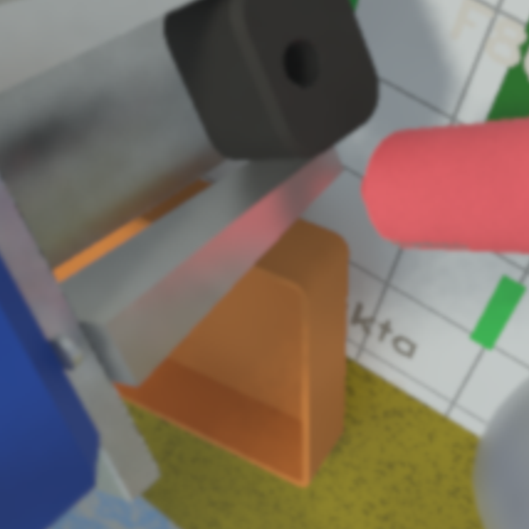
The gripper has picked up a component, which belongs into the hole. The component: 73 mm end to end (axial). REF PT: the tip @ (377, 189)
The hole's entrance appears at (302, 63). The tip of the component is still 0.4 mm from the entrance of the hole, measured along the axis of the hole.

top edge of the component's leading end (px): (375, 167)
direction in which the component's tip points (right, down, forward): [-0.69, 0.06, 0.72]
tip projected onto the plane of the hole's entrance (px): (375, 189)
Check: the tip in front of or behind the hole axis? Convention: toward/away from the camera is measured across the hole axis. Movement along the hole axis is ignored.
behind
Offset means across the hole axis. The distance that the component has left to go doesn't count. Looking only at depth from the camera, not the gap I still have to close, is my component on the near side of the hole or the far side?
It's on the far side.
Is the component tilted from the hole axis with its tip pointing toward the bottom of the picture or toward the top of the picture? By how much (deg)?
down, 1°
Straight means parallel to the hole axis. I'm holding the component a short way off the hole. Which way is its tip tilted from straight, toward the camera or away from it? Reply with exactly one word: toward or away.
away
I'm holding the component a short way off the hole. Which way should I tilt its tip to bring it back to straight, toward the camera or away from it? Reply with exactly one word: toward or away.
toward
